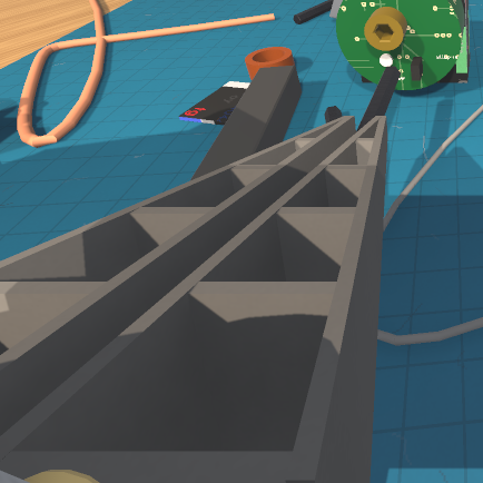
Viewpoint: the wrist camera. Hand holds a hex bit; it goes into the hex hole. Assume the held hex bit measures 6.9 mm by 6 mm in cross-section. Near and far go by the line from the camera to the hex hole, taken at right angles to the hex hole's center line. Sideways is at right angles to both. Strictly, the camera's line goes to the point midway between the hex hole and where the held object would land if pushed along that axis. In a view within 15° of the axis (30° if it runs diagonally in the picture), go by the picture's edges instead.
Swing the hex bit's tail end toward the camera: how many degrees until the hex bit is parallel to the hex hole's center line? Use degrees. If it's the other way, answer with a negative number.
0.0
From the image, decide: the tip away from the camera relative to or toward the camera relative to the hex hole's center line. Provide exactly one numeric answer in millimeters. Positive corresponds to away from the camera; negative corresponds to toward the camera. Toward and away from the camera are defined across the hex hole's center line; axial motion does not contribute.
8
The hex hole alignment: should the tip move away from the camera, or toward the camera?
Toward
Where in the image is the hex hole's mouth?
[383, 33]
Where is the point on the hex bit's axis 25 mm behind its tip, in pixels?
[377, 107]
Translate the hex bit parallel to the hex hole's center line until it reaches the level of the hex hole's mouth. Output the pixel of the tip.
[397, 60]
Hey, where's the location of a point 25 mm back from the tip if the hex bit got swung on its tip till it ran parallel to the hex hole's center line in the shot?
[377, 107]
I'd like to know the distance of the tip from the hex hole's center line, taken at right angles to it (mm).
13 mm
